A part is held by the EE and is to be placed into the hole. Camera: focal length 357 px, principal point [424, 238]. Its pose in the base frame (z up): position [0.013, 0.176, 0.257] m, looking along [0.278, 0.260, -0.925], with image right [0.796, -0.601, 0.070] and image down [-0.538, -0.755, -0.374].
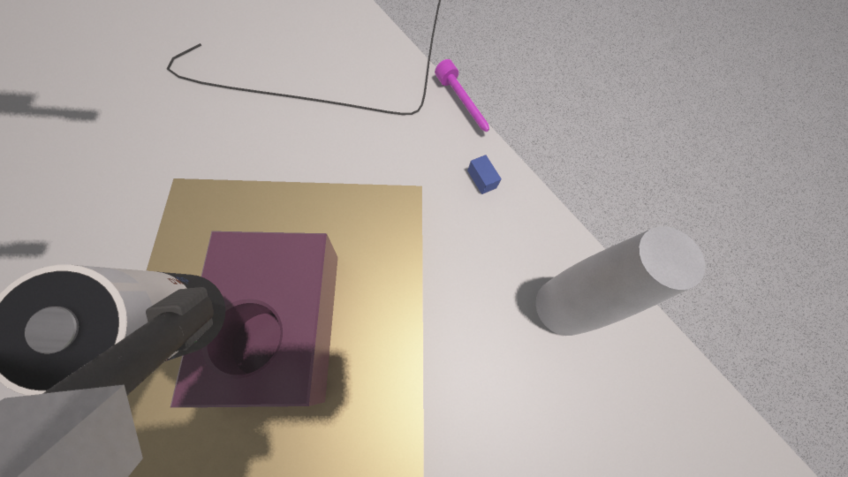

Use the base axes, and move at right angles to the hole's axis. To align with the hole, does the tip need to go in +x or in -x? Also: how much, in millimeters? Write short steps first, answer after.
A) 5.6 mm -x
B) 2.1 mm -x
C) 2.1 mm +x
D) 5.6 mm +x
Move down in the image ≈ 2.2 mm, along [-0.80, -0.60, 0.00]
Move away from the camera ≈ -12.2 mm, along [-0.60, 0.80, 0.00]
x: 2.2 × -0.8 + -12.2 × -0.6 = 5.6 mm
Answer: D

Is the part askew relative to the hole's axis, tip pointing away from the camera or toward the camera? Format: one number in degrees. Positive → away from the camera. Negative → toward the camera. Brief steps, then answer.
Tip at [184, 313]
50 mm back along its center line: [89, 325]
If it were straight, that would be at [90, 282]
The difference has a component of 19.3 px toward the camera
At about 3.35 px/mm, that's 19.3 / 3.35 = 5.8 mm
Its back end leans asin(5.8 / 50) = 7° that way, so its tip points away from the camera
Answer: 7

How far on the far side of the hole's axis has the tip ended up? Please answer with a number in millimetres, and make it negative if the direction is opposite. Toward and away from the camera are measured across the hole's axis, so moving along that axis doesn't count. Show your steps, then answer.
Tip at [184, 313], hole at [242, 337]
Gap along the axis ≈ 35.5 mm
Pushed straight in, it lands at [222, 326]
Its miss has a component of 23.5 px away from the camera
Scale that way ≈ 1.92 px/mm
Offset = 23.5 / 1.92 = 12.2 mm
Answer: 12.2

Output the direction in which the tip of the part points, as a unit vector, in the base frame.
[0.10, 0.22, -0.97]

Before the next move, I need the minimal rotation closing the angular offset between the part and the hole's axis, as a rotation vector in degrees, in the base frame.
[-13, 6, 0]

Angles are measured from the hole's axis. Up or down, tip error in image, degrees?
Up 12°

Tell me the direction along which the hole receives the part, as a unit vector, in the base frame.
[0.00, 0.00, -1.00]

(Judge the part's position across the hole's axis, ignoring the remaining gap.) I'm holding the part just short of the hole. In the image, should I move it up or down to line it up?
down

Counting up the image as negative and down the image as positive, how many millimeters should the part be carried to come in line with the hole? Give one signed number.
+2.2 mm
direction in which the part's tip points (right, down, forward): [-0.12, 0.14, 0.98]
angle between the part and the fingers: 20°
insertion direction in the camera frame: [-0.07, 0.37, 0.92]
